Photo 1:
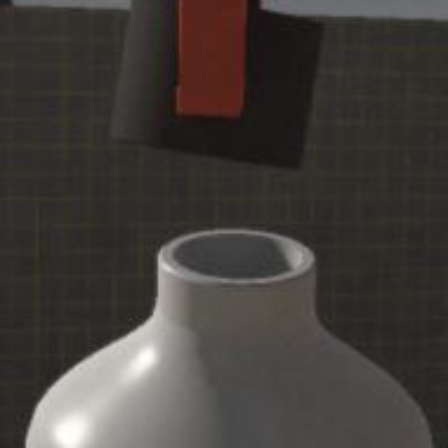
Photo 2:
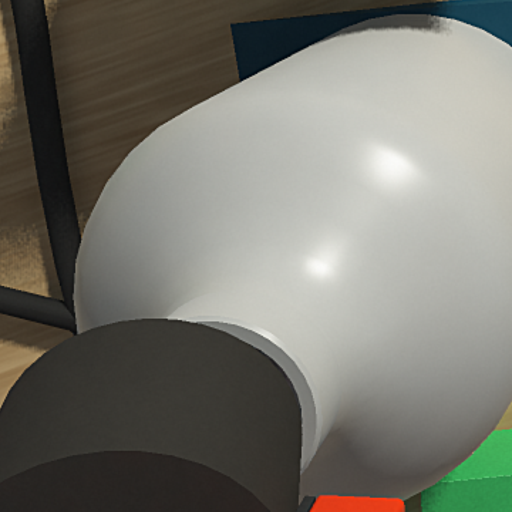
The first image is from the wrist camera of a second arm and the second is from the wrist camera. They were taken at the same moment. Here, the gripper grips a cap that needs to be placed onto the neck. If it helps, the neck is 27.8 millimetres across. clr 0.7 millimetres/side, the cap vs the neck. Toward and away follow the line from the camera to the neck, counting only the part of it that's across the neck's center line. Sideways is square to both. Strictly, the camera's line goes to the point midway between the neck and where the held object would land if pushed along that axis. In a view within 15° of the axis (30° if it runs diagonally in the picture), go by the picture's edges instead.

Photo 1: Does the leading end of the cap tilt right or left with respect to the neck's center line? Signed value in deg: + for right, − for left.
-8
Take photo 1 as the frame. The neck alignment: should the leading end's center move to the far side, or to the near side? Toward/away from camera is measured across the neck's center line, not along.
Near side
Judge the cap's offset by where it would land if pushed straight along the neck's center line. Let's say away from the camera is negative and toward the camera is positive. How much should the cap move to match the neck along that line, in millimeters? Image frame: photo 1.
+0.7 mm
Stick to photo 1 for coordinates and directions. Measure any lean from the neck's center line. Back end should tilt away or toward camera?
toward
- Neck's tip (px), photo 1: (237, 255)
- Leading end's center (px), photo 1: (205, 154)
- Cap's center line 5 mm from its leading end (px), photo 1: (210, 125)
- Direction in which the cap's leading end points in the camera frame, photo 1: [-0.17, 0.98, 0.09]
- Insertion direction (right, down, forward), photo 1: [-0.05, 0.93, 0.36]
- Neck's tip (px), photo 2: (216, 414)
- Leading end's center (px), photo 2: (153, 442)
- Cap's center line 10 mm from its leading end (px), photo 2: (139, 496)
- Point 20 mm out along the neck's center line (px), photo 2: (147, 497)
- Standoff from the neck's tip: 18.2 mm
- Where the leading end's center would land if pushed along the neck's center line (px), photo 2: (216, 372)
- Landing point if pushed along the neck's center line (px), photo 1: (203, 253)
